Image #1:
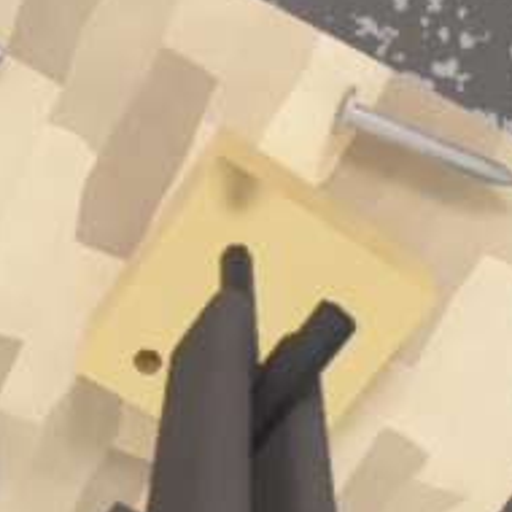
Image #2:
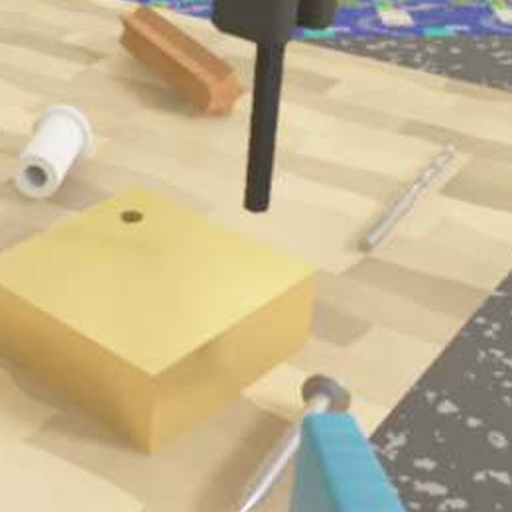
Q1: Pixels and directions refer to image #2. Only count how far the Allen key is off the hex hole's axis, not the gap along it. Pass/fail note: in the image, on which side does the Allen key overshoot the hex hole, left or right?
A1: Right
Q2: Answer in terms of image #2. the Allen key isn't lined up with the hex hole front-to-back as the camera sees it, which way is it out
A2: forward, toward the camera
